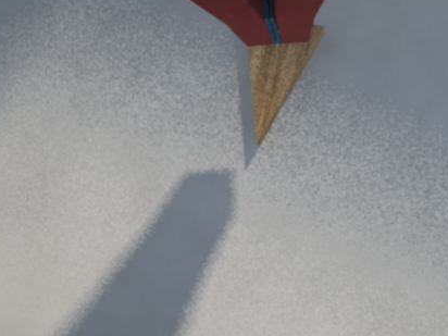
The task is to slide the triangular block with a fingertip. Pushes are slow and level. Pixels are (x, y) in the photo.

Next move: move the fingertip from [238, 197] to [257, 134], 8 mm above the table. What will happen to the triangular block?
It slides along with almost no turn.
